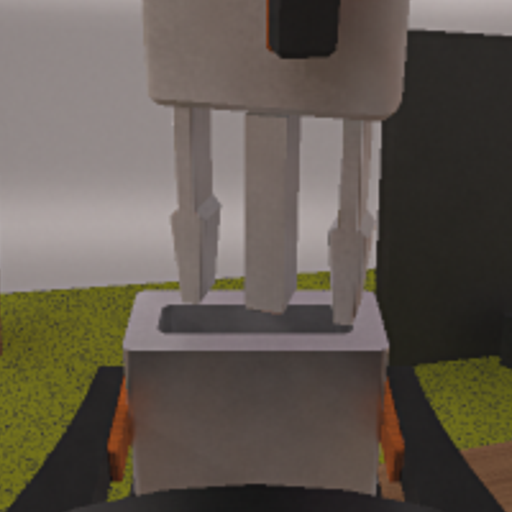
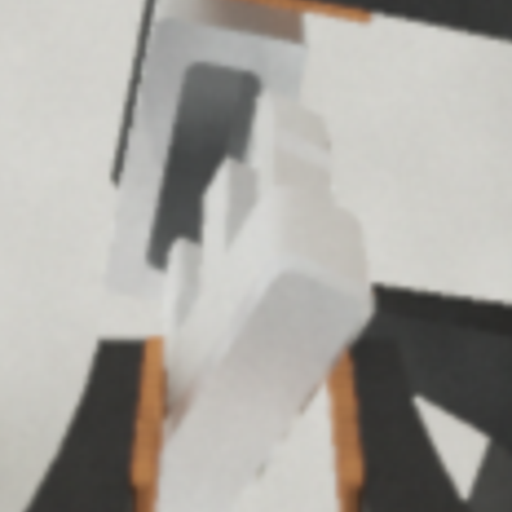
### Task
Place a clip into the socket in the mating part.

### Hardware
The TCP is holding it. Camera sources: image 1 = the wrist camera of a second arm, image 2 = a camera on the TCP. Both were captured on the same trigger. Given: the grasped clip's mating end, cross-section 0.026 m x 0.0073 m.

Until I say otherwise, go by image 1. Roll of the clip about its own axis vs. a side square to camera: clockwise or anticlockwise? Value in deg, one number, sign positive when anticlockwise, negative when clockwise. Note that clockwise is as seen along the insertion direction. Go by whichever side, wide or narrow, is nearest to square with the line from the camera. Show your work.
Across its tip, its midline runs from [189, 290] to [357, 312]
Square to the camera, that would run from [184, 300] to [358, 302]
So it's rolled about 15° clockwise
Answer: -15
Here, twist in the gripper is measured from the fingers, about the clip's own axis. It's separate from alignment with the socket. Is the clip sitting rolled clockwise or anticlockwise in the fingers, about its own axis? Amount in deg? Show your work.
Across its tip, its midline runs from [189, 290] to [357, 312]
Square in the fingers, that would run from [185, 310] to [353, 293]
So it's rolled about 28° clockwise
Answer: Clockwise, 28°
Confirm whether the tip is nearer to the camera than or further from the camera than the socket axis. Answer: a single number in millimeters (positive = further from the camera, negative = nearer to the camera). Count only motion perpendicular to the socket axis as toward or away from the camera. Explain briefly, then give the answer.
Image 1: tip at [271, 301], socket at [255, 318]
Image 2: tip at [245, 187], socket at [201, 174]
Let g be the gap along the axis, d the offset away from image 1's camera, and s the offset to the right in image 1
s ≈ 2.2 mm
In image 1 it looks 2.3 mm out along the axis: 0.87 g + 0.49 d - 0.01 s = 2.3
In image 2 it looks 5.0 mm across the axis (right is positive): -0.99 d + 0.15 s = 5.0
Solving: g = 5.3 mm, d = -4.7 mm
Answer: -4.7
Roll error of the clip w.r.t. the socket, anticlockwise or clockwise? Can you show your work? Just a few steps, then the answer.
Across its tip, its midline runs from [189, 290] to [357, 312]
Matched to the socket, that would run from [184, 301] to [357, 301]
So it's rolled about 16° clockwise
Answer: Clockwise
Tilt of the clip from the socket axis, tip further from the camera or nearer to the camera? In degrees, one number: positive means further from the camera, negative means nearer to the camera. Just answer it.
0
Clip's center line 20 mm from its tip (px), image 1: [272, 158]
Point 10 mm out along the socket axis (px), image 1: [255, 255]
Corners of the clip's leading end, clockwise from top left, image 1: [198, 279], [361, 300], [352, 326], [180, 302]
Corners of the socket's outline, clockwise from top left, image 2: [187, 58], [265, 74], [215, 281], [142, 268]
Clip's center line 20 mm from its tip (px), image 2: [245, 280]
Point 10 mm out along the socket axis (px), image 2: [199, 216]
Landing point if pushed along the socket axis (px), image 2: [245, 166]
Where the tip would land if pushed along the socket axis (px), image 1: [270, 335]
